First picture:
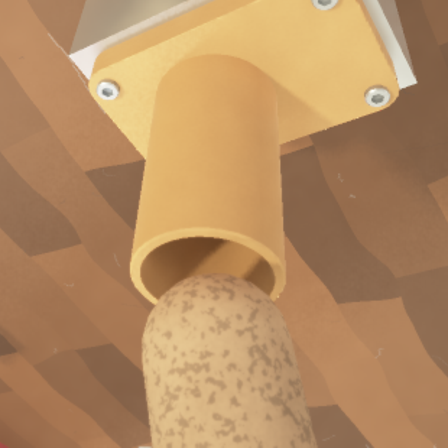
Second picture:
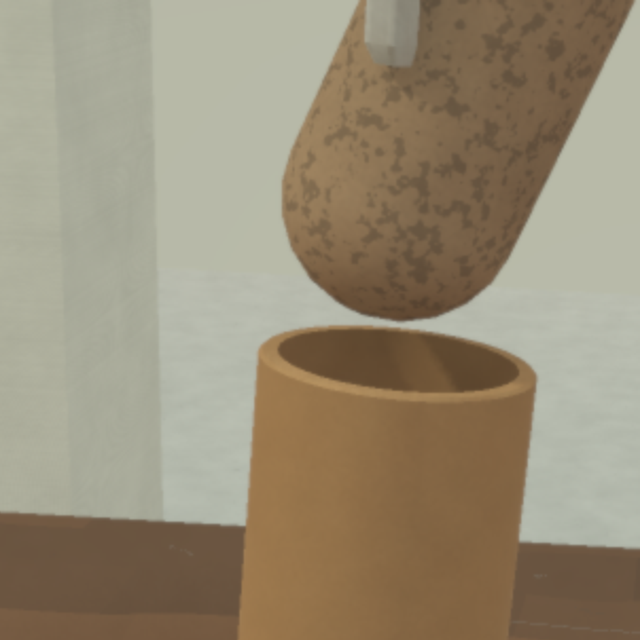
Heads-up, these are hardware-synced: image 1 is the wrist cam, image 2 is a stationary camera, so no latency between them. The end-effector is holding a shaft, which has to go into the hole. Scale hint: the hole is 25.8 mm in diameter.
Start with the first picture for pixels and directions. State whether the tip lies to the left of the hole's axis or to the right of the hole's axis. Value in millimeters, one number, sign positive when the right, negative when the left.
-0.6
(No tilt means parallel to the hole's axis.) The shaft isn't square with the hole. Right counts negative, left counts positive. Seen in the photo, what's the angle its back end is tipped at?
-13°
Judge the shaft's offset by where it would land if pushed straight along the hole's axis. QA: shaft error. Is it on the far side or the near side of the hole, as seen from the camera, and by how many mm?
Near side, 6.5 mm
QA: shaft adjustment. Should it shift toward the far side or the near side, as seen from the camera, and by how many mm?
Far side, 6.5 mm
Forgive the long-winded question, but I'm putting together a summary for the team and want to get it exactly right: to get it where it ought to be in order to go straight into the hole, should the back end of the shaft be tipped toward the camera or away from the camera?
Toward
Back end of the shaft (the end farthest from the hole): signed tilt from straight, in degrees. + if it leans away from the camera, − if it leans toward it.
15°
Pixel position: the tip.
(203, 278)
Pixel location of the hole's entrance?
(206, 278)
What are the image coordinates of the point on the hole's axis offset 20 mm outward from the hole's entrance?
(201, 378)
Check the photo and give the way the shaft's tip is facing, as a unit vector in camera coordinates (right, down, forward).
[-0.13, -0.82, 0.56]
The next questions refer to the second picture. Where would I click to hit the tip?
(353, 305)
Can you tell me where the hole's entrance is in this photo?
(399, 359)
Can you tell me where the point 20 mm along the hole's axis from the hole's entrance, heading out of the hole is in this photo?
(416, 174)
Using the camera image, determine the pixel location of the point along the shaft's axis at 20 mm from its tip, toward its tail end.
(432, 138)
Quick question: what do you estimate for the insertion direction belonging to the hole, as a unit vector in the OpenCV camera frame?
[-0.13, 0.94, 0.31]
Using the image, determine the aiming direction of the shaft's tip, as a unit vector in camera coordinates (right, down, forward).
[-0.45, 0.86, 0.23]
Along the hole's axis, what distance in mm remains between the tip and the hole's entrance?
4.5 mm
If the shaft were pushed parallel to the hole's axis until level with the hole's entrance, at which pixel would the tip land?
(349, 346)
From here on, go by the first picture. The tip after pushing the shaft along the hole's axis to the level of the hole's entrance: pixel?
(204, 258)
